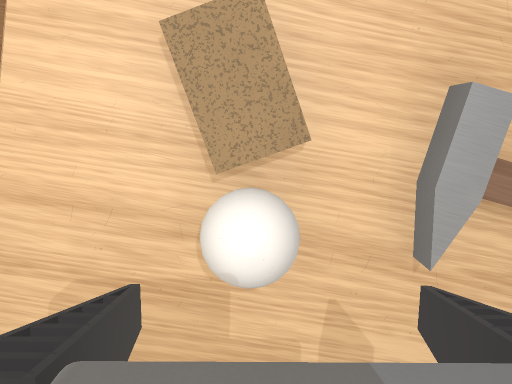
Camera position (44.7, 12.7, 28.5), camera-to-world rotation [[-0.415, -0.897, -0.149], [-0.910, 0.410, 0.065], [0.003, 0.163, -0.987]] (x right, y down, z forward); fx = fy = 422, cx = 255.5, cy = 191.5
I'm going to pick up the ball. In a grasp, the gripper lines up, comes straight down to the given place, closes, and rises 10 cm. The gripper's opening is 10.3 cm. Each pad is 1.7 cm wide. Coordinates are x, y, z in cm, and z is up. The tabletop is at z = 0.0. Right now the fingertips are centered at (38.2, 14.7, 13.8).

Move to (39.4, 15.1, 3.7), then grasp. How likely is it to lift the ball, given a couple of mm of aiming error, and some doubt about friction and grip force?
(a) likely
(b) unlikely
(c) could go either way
a
